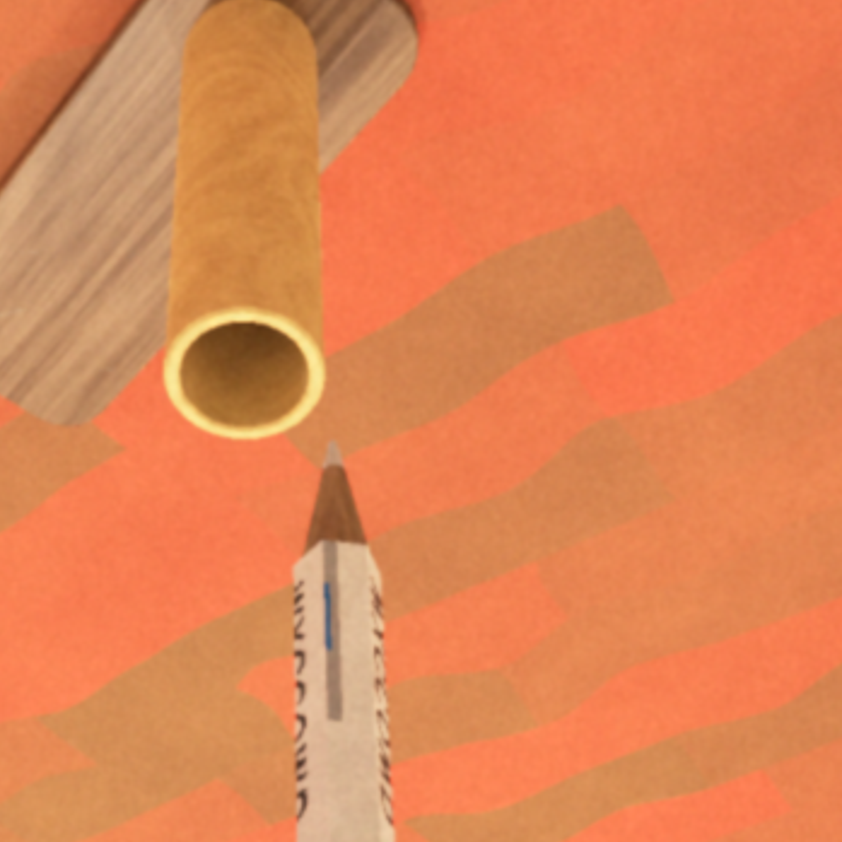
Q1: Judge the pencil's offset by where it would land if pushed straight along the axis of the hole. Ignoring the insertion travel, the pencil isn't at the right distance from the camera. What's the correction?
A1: Bring it closer to the camera.
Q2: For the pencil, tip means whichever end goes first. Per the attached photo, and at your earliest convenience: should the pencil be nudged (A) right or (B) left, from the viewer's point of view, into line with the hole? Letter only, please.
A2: B
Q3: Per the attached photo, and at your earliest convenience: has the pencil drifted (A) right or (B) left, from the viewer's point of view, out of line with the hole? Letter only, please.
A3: A
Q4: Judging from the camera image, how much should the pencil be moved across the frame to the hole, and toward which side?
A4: 9.4 mm toward the left
